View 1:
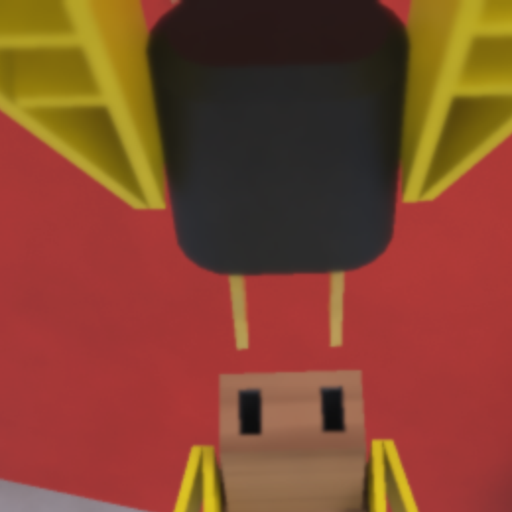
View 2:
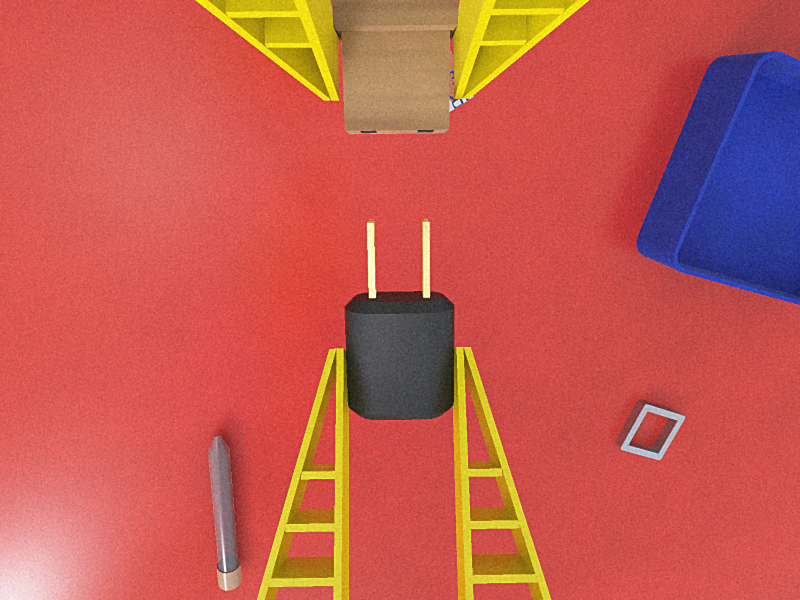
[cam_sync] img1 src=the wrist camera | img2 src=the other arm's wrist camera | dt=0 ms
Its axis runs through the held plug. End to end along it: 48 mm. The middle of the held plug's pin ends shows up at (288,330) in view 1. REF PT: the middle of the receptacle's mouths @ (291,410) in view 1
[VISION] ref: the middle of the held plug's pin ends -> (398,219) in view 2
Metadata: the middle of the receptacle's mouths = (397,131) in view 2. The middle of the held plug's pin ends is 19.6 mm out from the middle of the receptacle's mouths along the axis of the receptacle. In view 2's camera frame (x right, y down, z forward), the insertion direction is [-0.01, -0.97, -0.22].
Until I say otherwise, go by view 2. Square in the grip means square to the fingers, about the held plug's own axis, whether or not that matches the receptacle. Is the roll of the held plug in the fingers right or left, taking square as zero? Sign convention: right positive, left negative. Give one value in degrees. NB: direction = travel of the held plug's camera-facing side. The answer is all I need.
0
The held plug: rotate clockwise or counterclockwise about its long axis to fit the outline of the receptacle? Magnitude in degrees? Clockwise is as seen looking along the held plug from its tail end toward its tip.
0°
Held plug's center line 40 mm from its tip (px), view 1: (279,90)
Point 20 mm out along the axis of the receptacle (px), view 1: (288,328)
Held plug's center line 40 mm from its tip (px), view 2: (400,381)
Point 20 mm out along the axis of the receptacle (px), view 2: (398,221)
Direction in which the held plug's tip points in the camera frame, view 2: [-0.01, -0.97, -0.22]
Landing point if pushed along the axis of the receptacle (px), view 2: (397,131)
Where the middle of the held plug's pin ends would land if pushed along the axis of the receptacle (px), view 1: (291,410)
